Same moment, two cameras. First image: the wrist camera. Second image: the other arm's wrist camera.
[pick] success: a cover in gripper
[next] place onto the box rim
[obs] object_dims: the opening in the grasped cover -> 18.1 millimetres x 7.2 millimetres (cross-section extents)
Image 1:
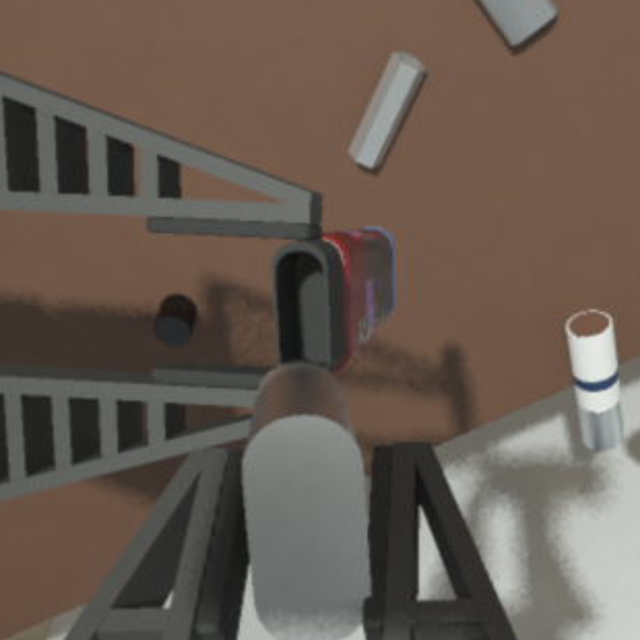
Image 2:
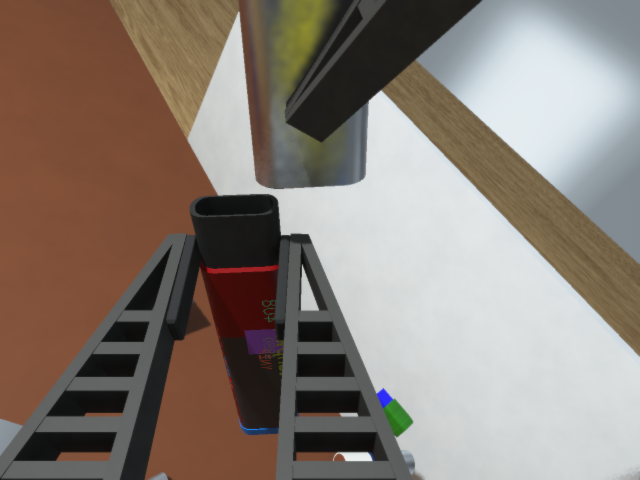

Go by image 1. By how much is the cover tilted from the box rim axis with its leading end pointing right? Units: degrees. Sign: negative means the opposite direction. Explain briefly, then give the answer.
Leading end at x=303, y=450
30 mm back along its center line: x=307, y=524
If it were straight, that would be at x=248, y=526
The difference has a component of 58.6 px right
At about 11.08 px/mm, that's 58.6 / 11.08 = 5.3 mm
Its back end leans asin(5.3 / 30) = 10° that way, so its leading end points left
=> -10

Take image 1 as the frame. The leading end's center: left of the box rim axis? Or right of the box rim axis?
right

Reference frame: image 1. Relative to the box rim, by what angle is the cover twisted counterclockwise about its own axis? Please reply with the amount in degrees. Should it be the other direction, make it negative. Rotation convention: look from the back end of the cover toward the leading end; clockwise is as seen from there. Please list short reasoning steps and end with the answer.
Across its leading end, its midline runs from x=259, y=453 to x=346, y=447
Matched to the box rim, that would run from x=259, y=452 to x=346, y=448
So it's rolled about 2° counterclockwise
=> 2

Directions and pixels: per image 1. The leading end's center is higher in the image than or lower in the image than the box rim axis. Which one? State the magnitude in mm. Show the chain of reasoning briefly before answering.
Leading end at x=303, y=450, box rim at x=301, y=315
Gap along the axis ≈ 6.1 mm
Pushed straight on, it lands at x=311, y=439
Its miss has a component of 123.7 px down in the image
Scale that way ≈ 8.01 px/mm
Offset = 123.7 / 8.01 = 15.4 mm
=> lower, 15.4 mm
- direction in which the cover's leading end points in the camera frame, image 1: [-0.16, -0.23, 0.96]
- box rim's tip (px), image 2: x=234, y=205
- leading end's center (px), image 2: x=310, y=175
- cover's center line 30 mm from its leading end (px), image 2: x=306, y=3
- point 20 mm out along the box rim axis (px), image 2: x=219, y=114
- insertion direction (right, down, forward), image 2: [0.00, 0.73, 0.69]
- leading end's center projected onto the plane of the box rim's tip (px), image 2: x=311, y=200
